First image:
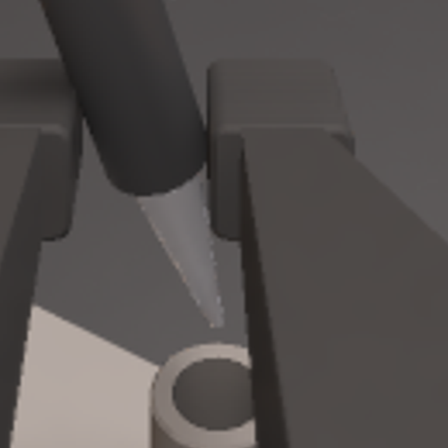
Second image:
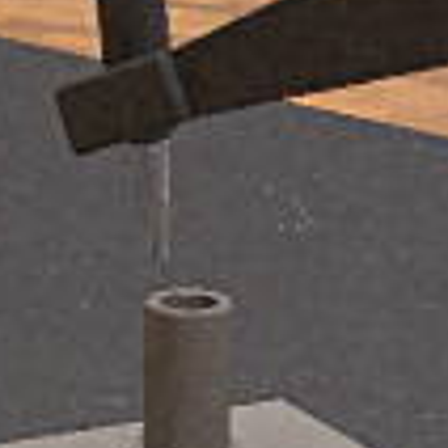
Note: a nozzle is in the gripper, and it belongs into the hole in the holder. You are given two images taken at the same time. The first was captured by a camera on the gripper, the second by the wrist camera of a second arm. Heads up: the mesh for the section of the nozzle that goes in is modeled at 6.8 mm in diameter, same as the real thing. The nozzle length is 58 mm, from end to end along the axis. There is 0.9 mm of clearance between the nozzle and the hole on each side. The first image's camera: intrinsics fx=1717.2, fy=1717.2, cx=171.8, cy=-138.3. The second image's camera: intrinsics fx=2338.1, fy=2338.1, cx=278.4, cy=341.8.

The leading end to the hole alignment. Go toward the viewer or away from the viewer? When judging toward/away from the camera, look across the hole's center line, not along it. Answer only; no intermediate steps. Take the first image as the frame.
Toward
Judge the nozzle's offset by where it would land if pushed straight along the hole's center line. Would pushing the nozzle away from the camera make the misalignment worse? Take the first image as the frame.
Yes
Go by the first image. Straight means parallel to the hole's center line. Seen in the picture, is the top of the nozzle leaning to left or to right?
left
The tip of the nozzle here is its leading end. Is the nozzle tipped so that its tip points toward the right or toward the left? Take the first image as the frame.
Its tip points toward the right.
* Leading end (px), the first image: (216, 322)
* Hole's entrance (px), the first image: (217, 393)
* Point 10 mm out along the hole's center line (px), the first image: (219, 318)
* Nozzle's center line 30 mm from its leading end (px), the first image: (133, 88)
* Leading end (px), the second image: (160, 266)
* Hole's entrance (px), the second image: (189, 301)
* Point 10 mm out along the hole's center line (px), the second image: (190, 233)
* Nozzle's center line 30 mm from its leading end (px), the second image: (139, 73)
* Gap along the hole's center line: 4.4 mm
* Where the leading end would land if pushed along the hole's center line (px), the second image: (160, 296)
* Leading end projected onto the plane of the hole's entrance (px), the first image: (215, 353)
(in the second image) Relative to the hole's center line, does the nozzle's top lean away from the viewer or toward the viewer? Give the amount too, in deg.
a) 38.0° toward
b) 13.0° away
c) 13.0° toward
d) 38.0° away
c
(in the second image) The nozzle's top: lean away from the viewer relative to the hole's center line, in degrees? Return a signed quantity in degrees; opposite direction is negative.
-13.0
